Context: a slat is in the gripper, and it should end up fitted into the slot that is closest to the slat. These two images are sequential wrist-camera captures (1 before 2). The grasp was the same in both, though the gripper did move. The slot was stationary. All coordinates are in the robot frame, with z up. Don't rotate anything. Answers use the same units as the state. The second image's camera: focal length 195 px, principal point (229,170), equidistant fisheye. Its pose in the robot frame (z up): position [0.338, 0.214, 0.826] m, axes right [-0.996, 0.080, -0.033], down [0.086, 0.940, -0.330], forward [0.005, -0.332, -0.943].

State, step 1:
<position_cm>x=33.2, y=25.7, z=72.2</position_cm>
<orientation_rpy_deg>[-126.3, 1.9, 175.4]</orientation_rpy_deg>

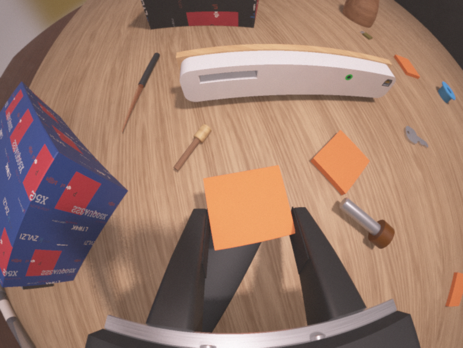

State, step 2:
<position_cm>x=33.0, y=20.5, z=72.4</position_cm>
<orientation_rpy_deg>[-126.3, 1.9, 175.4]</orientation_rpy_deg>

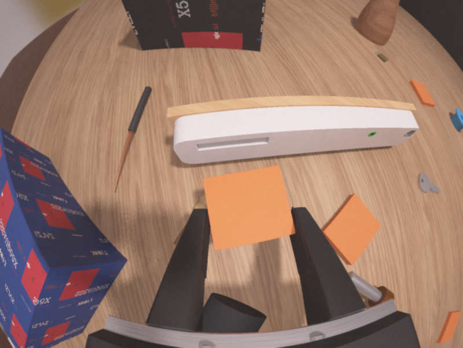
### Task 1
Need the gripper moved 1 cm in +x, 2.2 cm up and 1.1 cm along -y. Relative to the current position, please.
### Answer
x=1.0, y=-1.1, z=2.2
